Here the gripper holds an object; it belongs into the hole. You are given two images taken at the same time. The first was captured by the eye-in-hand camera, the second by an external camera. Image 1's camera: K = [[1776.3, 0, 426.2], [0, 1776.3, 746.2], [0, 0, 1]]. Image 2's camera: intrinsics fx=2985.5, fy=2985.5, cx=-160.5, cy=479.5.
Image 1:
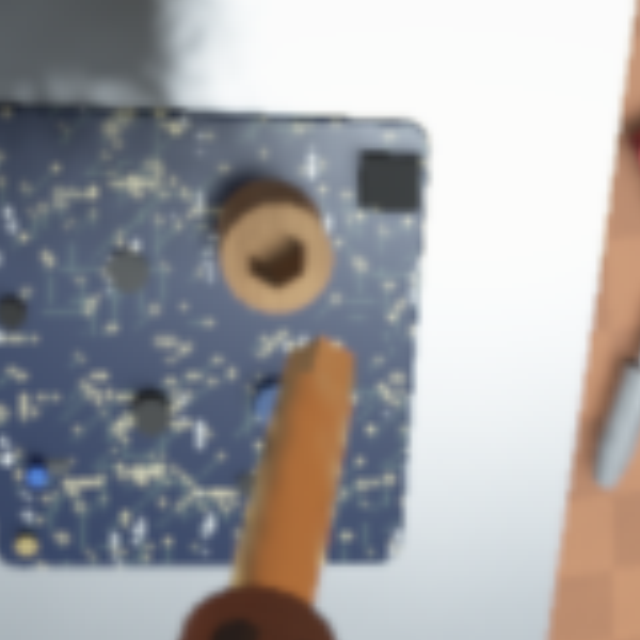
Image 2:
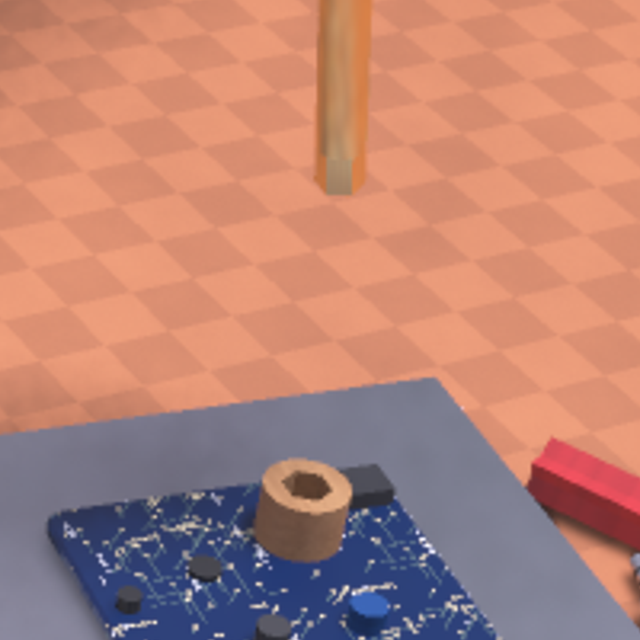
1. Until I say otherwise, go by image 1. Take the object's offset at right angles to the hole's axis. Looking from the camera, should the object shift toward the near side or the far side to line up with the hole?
Far side
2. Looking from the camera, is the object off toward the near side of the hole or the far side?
Near side
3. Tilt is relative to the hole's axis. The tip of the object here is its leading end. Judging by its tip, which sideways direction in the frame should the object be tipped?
Left
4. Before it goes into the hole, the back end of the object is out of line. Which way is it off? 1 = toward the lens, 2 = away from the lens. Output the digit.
2
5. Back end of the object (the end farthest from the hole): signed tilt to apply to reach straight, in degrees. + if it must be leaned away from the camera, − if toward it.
-3.1°
